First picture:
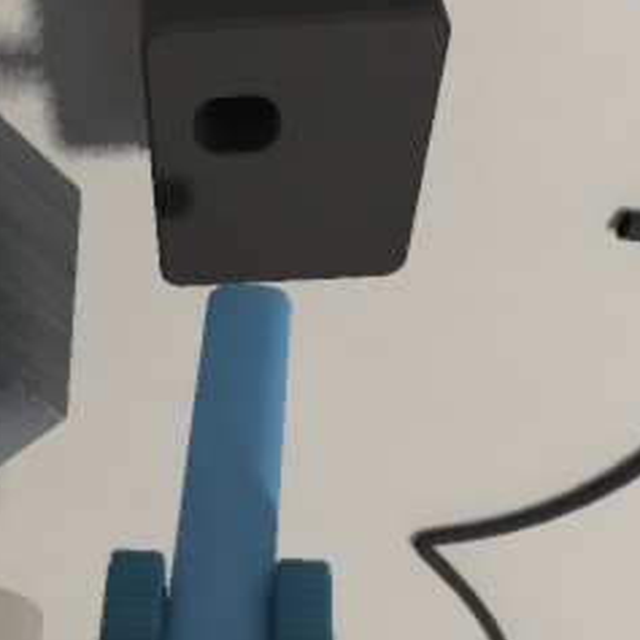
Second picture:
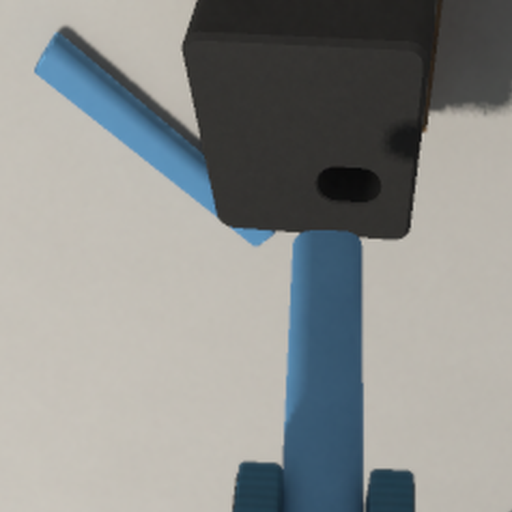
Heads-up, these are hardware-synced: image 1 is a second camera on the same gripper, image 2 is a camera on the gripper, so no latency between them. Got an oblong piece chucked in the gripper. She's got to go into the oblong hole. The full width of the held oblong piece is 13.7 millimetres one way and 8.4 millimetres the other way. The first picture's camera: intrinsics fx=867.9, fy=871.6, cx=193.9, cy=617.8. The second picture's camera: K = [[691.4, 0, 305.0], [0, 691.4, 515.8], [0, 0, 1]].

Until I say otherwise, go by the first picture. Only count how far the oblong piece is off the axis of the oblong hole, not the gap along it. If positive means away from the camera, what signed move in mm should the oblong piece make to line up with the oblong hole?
-11.8 mm
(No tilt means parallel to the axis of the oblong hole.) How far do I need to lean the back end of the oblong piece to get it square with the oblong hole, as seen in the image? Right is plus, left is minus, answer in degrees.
7°
